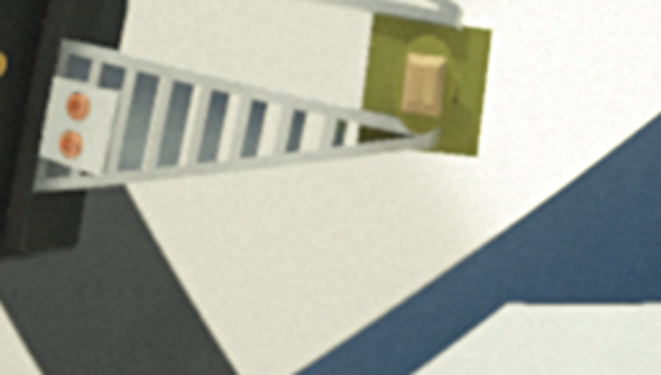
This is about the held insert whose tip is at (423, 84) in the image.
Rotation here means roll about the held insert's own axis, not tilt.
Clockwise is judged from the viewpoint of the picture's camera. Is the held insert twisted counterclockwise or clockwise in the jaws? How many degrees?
counterclockwise, 5 degrees
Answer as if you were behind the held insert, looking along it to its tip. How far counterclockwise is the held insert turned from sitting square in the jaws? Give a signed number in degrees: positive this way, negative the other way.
-5
